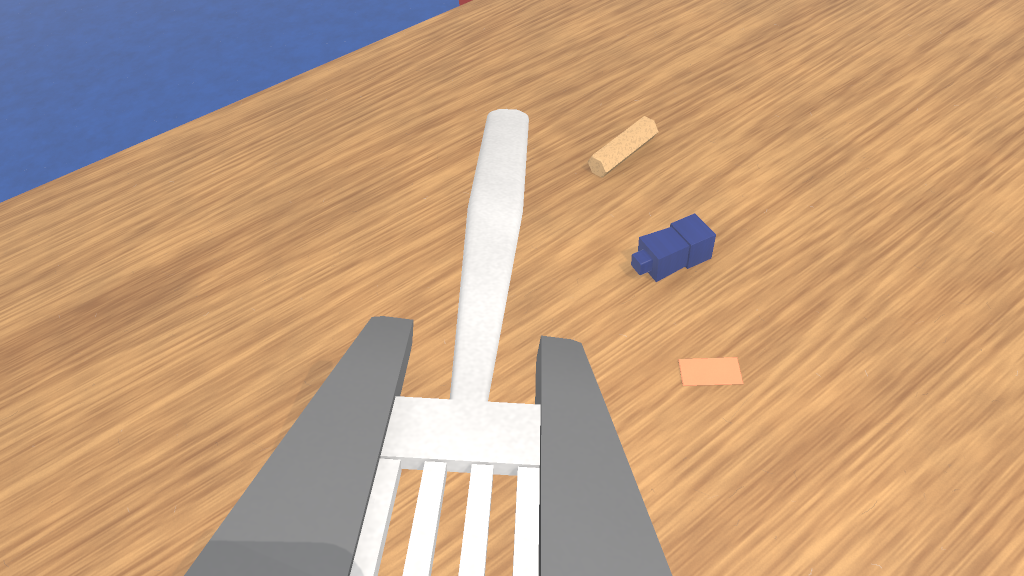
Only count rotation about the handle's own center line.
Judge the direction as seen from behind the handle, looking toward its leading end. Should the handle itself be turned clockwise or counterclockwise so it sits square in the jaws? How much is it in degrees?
5 deg clockwise
